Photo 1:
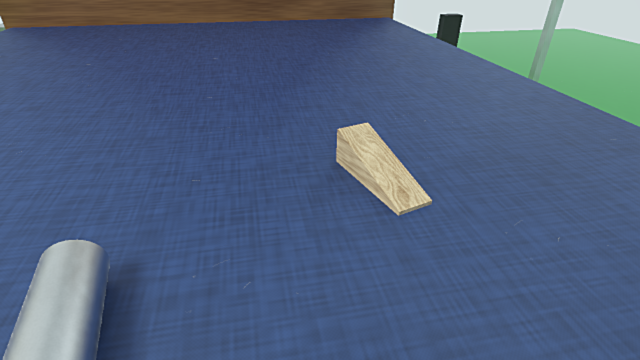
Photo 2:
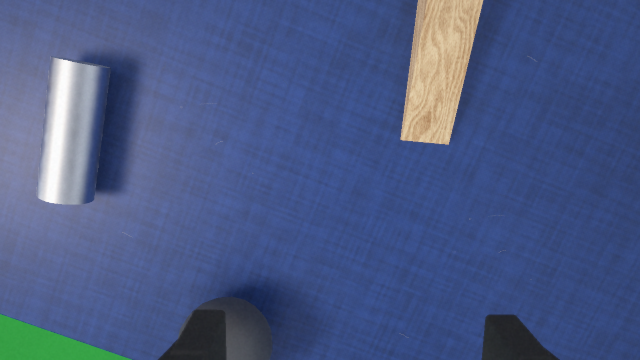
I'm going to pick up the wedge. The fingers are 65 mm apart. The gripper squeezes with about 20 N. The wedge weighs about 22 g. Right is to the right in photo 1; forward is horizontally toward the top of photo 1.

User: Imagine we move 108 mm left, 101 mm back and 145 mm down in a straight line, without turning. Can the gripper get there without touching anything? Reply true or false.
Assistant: true
